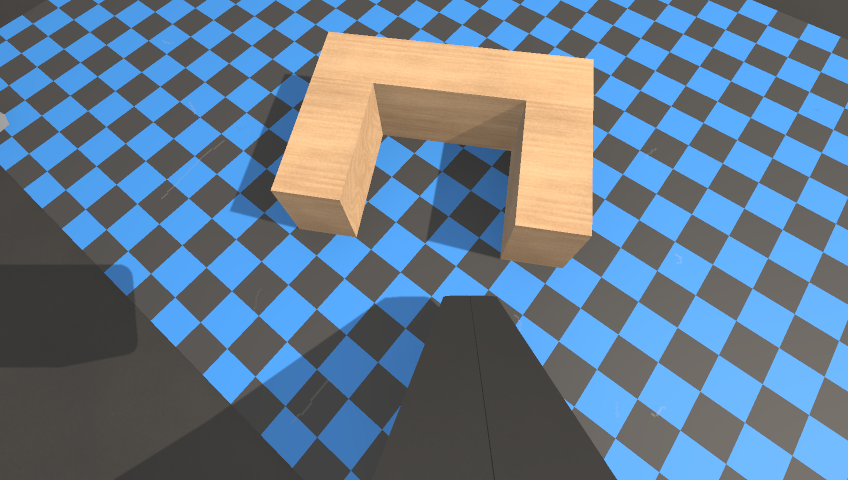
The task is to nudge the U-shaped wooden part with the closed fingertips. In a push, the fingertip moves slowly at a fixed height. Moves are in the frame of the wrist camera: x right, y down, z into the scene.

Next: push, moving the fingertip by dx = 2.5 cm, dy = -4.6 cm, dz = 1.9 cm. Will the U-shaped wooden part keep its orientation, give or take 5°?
No

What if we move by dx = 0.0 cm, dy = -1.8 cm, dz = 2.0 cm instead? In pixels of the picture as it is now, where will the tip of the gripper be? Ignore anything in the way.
(462, 244)
